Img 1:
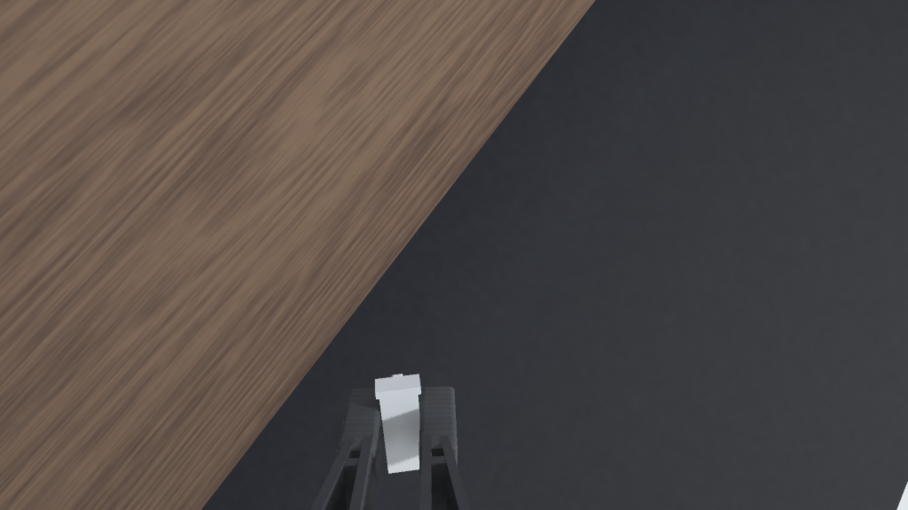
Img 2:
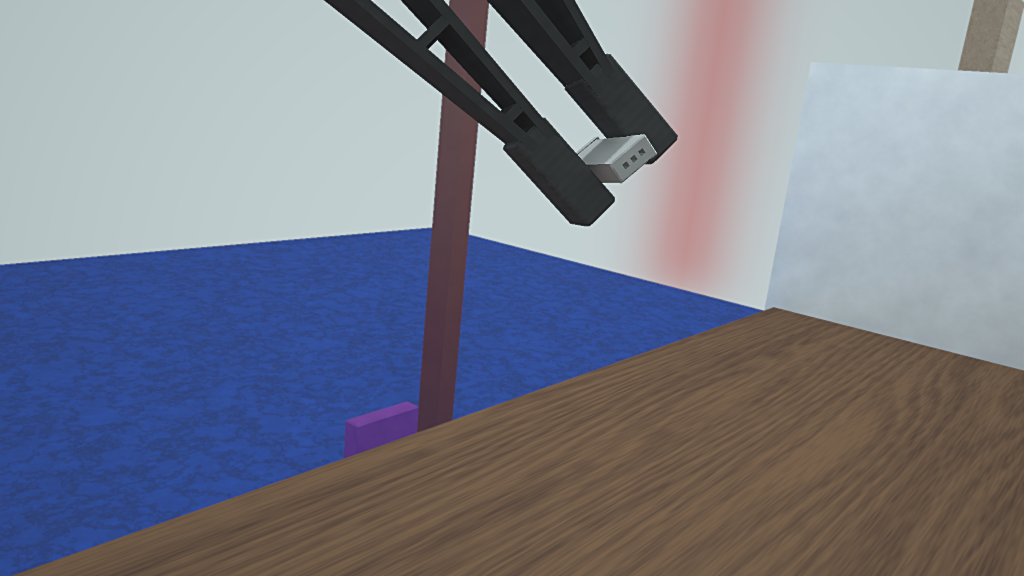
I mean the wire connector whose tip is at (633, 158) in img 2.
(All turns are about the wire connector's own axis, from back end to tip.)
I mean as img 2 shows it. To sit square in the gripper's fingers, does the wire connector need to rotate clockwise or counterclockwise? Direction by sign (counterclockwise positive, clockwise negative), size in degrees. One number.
+6
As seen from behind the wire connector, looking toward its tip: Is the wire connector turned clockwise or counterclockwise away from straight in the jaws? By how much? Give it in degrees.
counterclockwise, 6°
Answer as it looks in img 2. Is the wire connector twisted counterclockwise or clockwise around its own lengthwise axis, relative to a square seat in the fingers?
clockwise
